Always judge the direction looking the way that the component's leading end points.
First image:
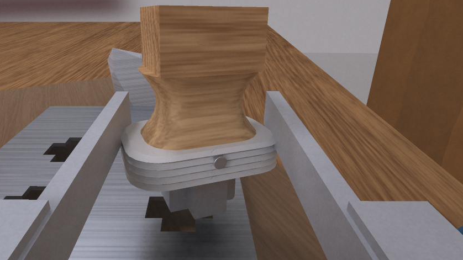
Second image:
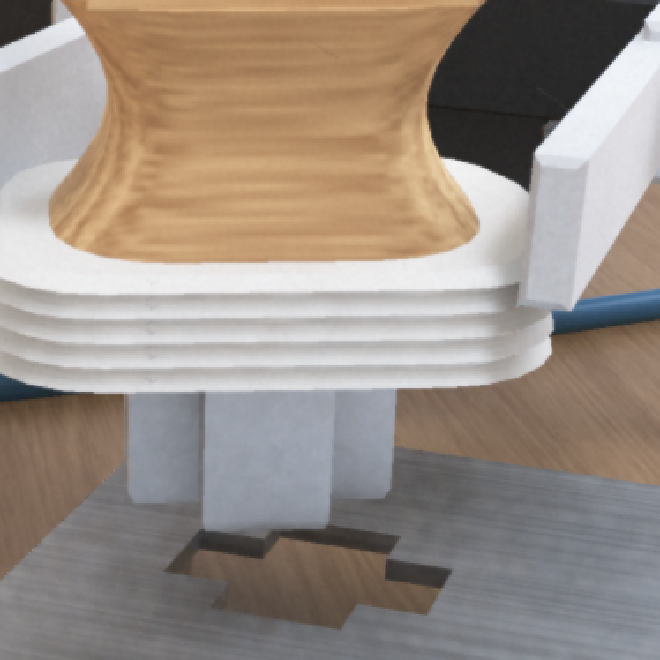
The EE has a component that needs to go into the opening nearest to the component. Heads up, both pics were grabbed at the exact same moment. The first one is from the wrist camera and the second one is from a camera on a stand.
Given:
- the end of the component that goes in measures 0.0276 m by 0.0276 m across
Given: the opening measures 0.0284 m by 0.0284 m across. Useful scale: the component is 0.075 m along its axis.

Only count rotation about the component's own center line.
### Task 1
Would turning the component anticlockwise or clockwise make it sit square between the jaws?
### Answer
clockwise
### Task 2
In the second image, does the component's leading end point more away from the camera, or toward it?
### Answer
away
